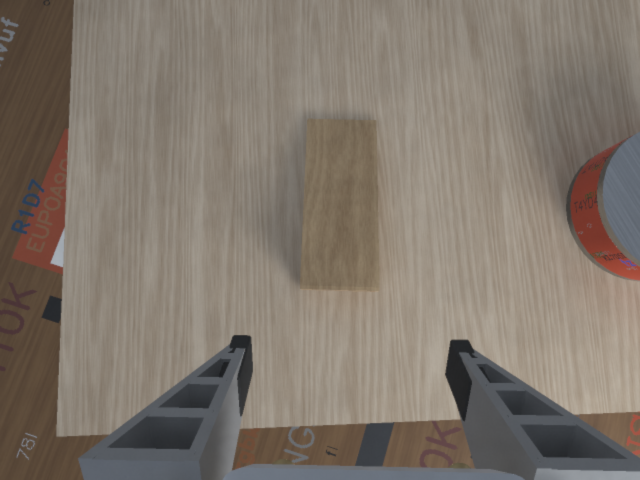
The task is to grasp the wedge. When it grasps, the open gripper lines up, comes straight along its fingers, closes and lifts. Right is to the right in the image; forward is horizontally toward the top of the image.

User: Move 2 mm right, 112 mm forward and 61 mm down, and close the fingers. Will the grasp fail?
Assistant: Yes.

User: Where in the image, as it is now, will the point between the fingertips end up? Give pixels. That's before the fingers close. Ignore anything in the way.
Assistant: [344, 123]

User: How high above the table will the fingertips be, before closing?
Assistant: 43 mm

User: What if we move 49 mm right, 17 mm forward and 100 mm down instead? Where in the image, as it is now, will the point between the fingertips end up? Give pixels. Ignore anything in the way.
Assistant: [421, 303]

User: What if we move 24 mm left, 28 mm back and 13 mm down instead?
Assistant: [284, 426]

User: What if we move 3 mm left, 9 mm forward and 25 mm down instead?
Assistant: [338, 324]

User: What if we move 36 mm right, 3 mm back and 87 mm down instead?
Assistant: [404, 341]
